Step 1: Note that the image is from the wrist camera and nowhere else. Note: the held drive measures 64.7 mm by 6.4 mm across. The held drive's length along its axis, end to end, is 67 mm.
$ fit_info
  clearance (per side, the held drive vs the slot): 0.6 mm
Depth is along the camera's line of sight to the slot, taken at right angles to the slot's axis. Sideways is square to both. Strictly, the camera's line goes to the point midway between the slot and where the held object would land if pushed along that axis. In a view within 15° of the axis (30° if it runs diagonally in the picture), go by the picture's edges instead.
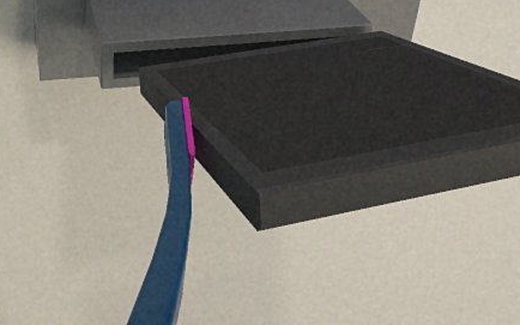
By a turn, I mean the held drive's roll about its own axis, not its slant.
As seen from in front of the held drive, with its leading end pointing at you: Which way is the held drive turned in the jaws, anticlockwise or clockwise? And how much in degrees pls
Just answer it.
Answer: Clockwise, 6°
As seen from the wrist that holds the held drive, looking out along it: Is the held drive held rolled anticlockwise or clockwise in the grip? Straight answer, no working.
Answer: Anticlockwise
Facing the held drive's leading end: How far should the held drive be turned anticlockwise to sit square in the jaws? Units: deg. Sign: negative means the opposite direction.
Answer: 6
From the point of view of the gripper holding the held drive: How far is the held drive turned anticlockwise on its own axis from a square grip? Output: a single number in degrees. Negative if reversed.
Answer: 6
